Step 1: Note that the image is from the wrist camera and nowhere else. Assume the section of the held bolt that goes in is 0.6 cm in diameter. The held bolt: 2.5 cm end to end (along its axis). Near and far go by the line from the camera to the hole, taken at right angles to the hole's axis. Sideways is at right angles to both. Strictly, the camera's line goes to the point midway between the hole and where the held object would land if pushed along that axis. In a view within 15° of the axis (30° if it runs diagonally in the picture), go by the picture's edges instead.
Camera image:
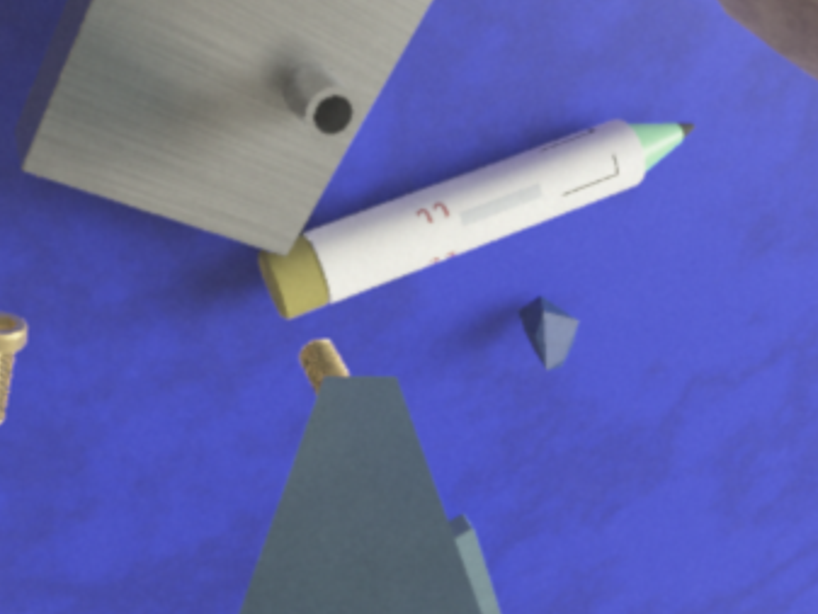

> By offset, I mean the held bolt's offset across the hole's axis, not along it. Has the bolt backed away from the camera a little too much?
Yes

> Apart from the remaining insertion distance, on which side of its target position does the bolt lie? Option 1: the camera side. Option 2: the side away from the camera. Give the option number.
2

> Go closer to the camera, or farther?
Closer.

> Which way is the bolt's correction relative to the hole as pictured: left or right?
Right

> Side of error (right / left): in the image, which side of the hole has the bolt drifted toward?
Left

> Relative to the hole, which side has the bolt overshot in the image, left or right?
Left
